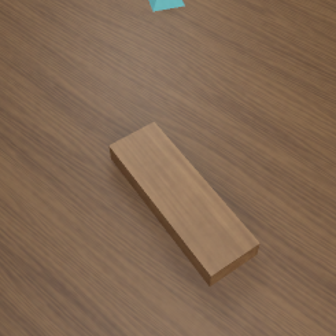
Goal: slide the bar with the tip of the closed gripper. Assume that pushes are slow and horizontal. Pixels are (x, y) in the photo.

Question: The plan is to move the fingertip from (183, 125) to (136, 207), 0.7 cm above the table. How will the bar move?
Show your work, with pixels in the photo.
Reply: In the photo, it goes mostly down.
The center of mass is at (179, 197).
The push's line passes left of the center of mass.
Pushing down, left of the center of mass, turns it counterclockwise.
Answer: It slides, and turns counterclockwise by about 45° (seen from above).
